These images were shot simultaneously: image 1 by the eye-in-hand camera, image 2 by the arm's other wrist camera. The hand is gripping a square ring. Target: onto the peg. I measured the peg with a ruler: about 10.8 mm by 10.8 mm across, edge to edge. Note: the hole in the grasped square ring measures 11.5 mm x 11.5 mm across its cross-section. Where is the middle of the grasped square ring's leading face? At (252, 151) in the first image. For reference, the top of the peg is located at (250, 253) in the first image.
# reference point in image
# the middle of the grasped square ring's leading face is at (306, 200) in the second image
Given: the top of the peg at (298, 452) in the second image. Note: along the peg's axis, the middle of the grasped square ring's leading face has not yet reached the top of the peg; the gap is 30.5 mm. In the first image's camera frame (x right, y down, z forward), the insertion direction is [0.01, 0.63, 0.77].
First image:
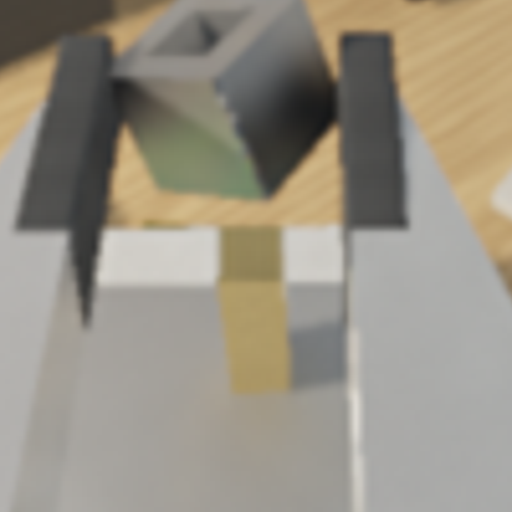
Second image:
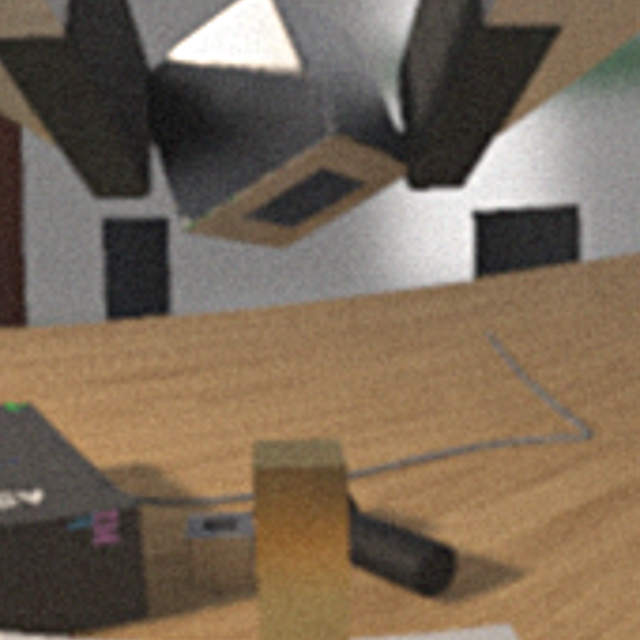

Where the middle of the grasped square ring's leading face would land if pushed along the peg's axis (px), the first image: (261, 260)
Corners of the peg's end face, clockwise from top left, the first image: (217, 225), (283, 224), (284, 281), (216, 282)
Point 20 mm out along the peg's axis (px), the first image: (244, 184)
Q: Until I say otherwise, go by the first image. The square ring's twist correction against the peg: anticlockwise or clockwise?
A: The twist correction is anticlockwise.
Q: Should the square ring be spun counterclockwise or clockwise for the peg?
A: Counterclockwise
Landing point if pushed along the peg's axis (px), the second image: (313, 455)
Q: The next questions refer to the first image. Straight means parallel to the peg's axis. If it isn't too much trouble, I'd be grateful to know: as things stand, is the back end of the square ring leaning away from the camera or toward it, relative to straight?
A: Away
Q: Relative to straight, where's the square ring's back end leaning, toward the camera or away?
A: It's leaning away from the camera.
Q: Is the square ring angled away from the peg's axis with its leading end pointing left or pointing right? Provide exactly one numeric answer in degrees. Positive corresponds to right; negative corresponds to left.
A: 17
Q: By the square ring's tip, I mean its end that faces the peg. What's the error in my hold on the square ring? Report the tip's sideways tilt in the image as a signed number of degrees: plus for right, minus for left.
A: 17°
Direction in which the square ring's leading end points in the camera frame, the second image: [0.36, 0.82, -0.44]
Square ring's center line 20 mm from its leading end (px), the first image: (200, 33)
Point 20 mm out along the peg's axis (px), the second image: (293, 289)
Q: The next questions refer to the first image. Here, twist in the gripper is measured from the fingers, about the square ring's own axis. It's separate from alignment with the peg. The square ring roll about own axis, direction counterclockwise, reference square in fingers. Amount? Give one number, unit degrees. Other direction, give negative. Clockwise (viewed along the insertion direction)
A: -34
